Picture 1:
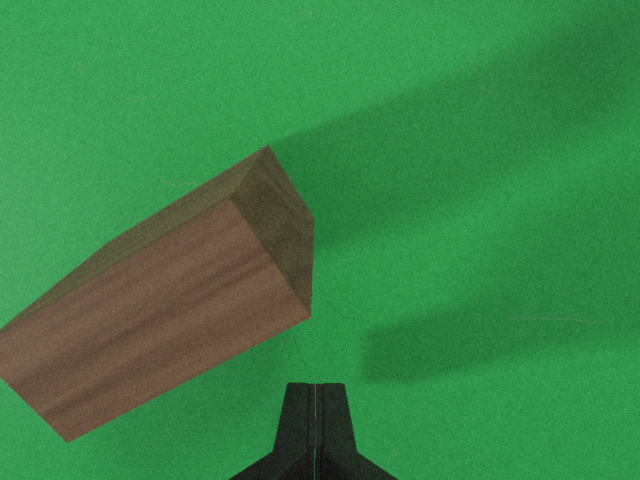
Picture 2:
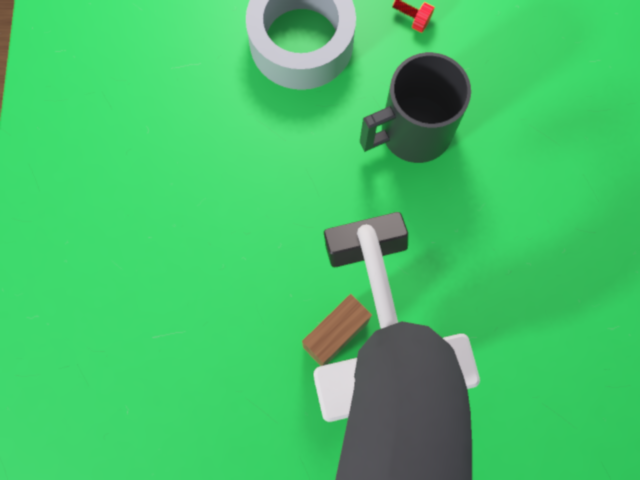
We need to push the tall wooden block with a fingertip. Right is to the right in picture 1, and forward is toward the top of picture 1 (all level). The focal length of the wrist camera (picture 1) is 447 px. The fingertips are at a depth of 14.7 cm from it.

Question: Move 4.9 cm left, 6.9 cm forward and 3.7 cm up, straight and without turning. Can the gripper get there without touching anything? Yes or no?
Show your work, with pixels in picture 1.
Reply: Path of the gripper's tip: (315, 410) to (63, 260)
Height above the table: 1.7 cm to 5.4 cm
After 4.0 cm, a finger hits the tall wooden block at (151, 398).
Answer: No
